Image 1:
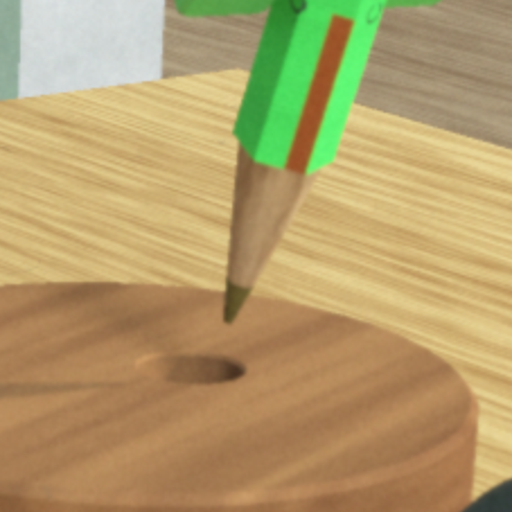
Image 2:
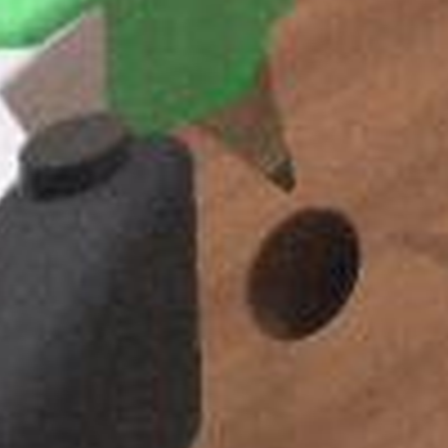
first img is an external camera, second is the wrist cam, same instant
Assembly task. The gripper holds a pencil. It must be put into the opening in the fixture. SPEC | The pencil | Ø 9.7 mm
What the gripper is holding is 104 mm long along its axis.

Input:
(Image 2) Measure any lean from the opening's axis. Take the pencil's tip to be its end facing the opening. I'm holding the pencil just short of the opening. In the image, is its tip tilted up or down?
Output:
Down

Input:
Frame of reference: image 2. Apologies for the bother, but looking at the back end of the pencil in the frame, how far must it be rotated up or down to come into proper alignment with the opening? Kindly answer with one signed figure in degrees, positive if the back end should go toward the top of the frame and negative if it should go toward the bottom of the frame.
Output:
-16°

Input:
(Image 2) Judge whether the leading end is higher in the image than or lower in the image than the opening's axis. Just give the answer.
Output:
higher

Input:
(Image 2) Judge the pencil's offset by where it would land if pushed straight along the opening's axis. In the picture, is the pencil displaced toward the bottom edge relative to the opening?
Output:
No

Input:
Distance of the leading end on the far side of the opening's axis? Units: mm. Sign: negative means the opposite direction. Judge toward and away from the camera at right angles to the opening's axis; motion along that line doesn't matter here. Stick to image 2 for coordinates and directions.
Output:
2.4

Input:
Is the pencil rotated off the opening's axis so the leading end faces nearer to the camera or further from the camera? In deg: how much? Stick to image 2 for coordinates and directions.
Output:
nearer, 10°

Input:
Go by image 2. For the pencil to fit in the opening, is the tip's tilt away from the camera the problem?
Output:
No
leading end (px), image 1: [227, 321]
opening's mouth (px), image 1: [190, 367]
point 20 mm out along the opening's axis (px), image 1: [201, 166]
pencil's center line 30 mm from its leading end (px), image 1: [314, 45]
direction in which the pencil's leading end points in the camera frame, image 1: [-0.29, 0.82, 0.49]
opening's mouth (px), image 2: [303, 273]
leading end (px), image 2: [290, 187]
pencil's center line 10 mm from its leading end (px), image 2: [251, 125]
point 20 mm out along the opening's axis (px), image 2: [210, 236]
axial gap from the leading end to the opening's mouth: 6.3 mm
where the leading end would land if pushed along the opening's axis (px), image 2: [316, 200]
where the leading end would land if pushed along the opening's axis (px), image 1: [224, 384]
